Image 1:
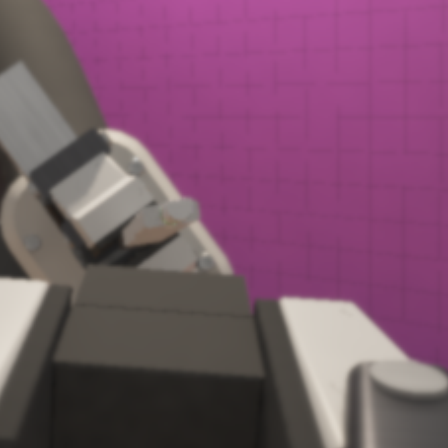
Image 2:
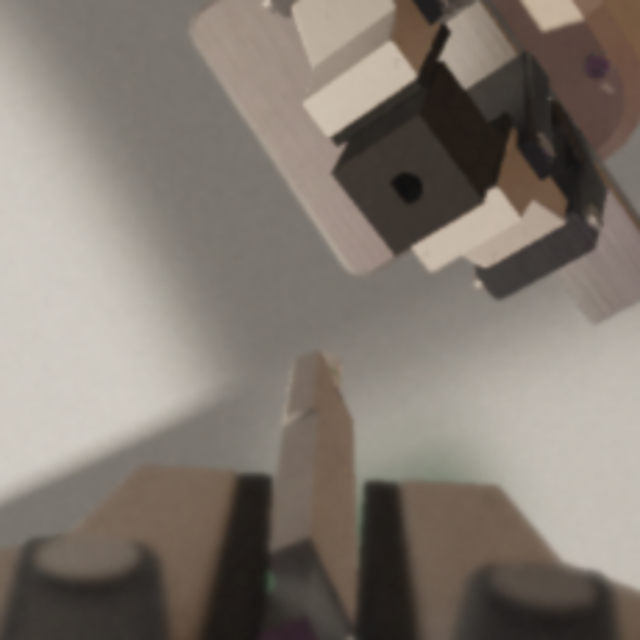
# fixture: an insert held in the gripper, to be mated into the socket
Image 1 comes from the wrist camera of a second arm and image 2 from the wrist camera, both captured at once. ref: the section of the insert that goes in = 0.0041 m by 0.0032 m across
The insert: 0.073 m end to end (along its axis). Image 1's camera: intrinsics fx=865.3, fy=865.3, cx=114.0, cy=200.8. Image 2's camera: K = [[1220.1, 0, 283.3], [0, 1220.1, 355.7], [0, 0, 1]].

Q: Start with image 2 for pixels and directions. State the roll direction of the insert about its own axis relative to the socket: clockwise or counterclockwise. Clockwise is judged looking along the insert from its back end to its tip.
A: Clockwise
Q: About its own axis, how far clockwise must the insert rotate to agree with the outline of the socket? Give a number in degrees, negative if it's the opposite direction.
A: -12
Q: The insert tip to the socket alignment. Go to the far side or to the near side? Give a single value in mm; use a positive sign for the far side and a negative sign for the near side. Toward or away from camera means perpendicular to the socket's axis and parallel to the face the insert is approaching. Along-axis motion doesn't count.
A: -4
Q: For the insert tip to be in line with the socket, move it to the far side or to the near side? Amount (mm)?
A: Near side, 4 mm
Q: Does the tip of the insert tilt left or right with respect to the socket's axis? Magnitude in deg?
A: Left, 5°
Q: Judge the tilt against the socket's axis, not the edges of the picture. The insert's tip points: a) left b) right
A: a
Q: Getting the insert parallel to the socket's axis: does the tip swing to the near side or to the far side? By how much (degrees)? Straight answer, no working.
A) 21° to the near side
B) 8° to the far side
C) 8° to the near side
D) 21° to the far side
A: A
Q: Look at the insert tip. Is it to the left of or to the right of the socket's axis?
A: Left
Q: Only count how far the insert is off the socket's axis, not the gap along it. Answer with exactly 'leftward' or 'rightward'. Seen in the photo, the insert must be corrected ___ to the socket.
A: rightward
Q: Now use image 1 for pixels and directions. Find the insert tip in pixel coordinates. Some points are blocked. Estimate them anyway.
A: (180, 207)
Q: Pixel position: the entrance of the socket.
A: (161, 342)
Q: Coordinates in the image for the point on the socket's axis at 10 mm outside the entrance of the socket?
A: (164, 308)
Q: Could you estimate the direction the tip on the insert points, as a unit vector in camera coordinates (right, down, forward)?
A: [0.06, -0.11, -0.99]
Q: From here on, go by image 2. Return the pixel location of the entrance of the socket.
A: (406, 188)
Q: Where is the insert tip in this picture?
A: (324, 369)
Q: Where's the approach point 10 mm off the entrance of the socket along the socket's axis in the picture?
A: (394, 218)
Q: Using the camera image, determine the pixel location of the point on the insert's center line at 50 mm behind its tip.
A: (315, 536)
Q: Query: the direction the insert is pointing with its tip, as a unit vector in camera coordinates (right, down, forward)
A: [0.05, -0.24, 0.97]
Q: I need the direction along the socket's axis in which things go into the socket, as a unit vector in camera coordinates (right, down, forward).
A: [0.24, -0.52, 0.82]
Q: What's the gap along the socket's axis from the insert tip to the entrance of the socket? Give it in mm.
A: 44 mm
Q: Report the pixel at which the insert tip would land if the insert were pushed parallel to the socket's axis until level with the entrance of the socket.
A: (390, 208)
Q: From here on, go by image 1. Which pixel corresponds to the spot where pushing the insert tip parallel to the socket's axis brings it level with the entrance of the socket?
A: (175, 309)
